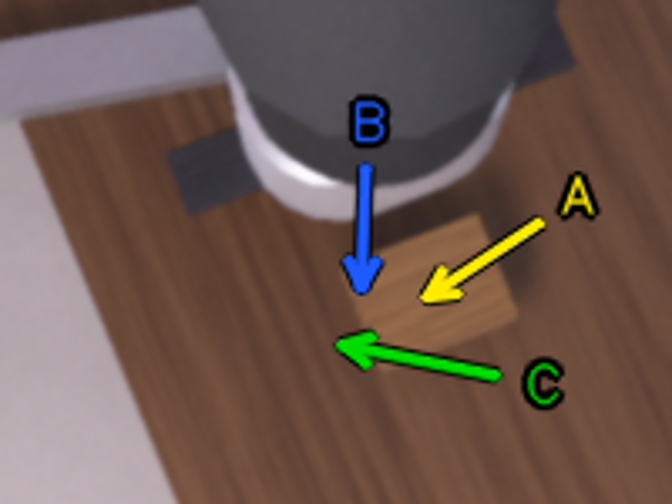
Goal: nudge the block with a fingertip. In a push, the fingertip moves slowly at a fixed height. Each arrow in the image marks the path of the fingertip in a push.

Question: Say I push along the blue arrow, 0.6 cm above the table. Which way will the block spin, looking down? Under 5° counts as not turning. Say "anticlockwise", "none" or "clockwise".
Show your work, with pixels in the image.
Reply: The push goes from (365, 168) to (361, 287).
In the image, it goes mostly down.
The center of mass is at (429, 294).
The push's line passes left of the center of mass.
Pushing down, left of the center of mass, turns it counterclockwise.
Answer: anticlockwise
